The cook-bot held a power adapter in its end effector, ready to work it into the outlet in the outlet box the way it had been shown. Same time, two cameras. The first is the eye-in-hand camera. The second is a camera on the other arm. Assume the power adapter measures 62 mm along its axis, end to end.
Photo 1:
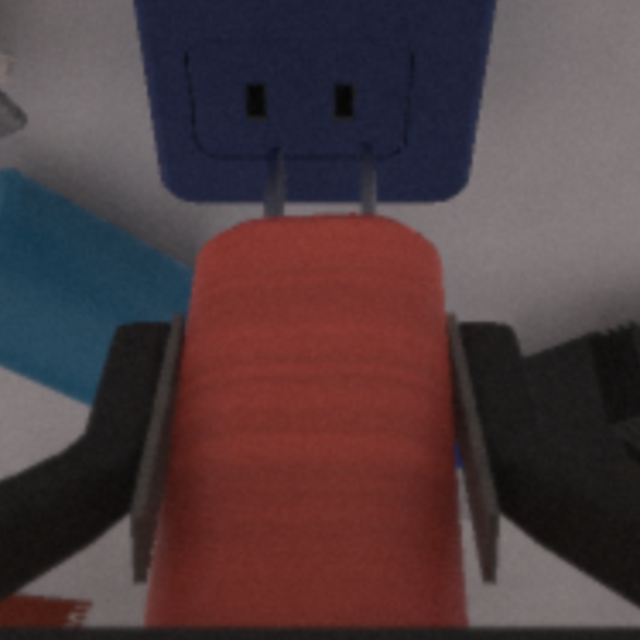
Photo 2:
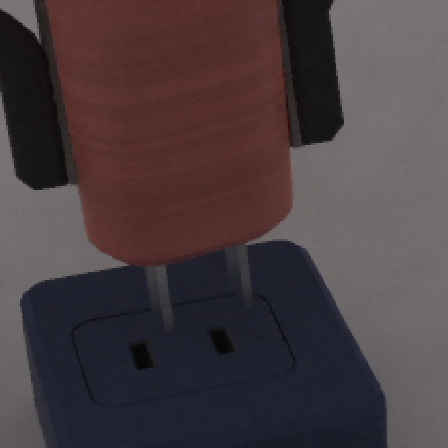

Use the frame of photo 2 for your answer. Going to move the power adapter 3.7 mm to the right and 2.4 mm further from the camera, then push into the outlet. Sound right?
No. That move goes the wrong way. Turn the power adapter 8 degrees clockwise, as seen from its tail end. Move the power adapter 3.7 mm to the left and 2.4 mm further from the camera. Then slide it straight in.
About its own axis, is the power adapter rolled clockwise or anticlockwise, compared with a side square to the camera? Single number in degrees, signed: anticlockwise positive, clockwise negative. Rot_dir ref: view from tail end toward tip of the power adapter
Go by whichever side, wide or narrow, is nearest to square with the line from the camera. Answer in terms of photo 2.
+16
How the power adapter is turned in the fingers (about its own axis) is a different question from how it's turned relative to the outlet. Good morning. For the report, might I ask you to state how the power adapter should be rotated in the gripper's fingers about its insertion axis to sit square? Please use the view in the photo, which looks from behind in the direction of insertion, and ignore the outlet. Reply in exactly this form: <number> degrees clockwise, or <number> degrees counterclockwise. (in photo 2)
8 degrees clockwise
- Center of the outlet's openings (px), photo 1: (300, 102)
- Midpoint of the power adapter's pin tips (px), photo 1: (323, 157)
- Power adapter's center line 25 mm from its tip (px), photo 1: (316, 326)
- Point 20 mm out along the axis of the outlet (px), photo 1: (298, 221)
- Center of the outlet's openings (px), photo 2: (181, 347)
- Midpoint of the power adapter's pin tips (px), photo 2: (203, 312)
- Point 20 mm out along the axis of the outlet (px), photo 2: (170, 234)
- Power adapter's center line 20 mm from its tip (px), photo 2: (187, 197)
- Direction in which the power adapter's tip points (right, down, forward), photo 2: [0.09, 0.80, 0.59]
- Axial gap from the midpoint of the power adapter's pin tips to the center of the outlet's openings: 7.5 mm
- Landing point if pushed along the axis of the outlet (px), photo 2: (206, 353)
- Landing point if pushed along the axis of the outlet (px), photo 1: (322, 116)
